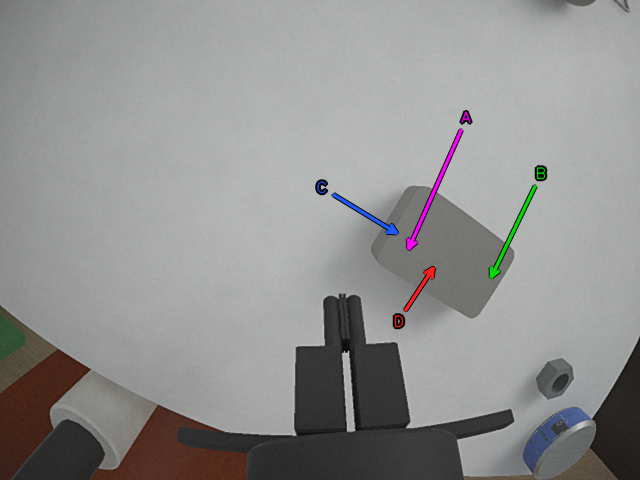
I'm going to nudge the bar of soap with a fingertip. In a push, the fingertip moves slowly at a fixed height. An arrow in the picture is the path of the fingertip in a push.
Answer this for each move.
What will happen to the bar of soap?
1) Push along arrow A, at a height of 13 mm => It slides, and turns counterclockwise by about 50° (seen from above).
